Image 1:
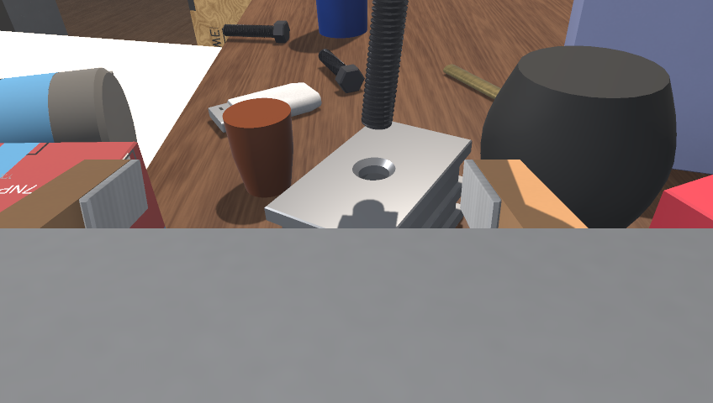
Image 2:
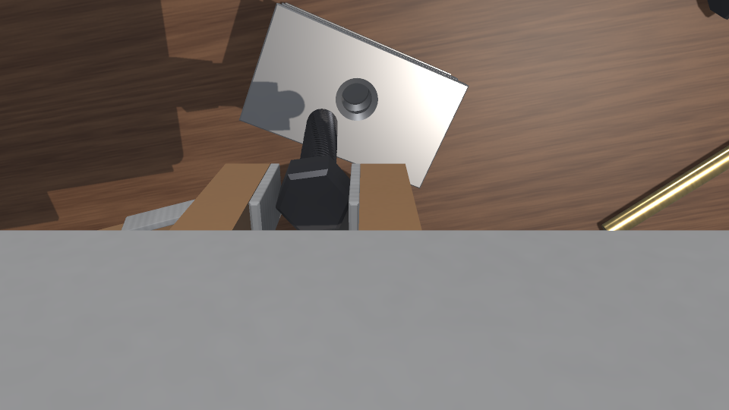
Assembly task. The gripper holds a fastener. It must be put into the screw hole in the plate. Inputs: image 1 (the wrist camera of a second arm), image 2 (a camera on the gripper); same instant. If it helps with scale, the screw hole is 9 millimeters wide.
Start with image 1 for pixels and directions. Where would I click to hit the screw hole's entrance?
(373, 168)

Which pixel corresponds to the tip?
(376, 122)

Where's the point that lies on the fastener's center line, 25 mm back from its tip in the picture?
(388, 21)

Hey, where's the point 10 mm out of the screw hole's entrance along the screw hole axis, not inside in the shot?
(373, 137)

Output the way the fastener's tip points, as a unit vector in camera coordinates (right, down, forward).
[-0.07, 0.79, 0.61]

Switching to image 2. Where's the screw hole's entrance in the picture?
(356, 99)

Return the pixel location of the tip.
(322, 122)

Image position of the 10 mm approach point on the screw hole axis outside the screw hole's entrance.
(358, 106)

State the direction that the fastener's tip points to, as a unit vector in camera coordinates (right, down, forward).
[-0.04, -0.48, 0.87]

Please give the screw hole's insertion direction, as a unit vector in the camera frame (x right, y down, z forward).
[-0.05, -0.38, 0.92]

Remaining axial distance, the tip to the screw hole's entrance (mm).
19.7 mm

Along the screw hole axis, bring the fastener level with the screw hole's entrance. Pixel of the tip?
(324, 107)

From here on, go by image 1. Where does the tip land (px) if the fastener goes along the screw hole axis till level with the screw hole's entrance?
(377, 187)

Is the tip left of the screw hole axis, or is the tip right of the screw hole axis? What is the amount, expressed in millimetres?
right, 0.9 mm

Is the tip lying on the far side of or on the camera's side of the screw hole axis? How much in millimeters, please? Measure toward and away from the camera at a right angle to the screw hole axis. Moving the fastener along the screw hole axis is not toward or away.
camera's side, 9.9 mm

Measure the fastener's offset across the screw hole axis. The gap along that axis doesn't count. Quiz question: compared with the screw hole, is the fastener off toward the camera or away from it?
Toward it

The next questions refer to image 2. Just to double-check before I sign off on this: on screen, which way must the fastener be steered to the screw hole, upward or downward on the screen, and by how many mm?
Upward, 2.2 mm

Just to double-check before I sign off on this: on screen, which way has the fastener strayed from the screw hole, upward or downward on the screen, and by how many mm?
Downward, 2.2 mm
